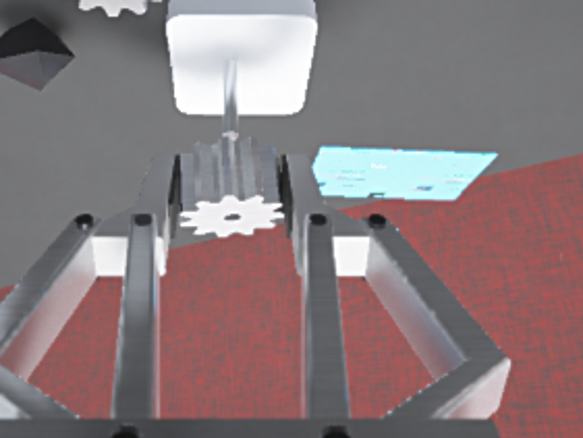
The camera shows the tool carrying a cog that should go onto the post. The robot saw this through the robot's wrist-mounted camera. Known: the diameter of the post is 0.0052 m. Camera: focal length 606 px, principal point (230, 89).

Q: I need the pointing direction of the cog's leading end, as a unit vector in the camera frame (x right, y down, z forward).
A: [-0.07, -0.83, 0.55]
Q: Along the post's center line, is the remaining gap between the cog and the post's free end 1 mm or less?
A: no
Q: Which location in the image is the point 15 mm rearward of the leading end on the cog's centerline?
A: (231, 205)
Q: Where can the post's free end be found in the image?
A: (230, 138)
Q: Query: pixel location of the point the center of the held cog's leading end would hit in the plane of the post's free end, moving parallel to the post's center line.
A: (228, 138)
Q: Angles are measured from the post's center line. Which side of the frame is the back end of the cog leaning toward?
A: Right
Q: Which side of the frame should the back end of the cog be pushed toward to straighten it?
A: Left
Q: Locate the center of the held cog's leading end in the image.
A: (228, 160)
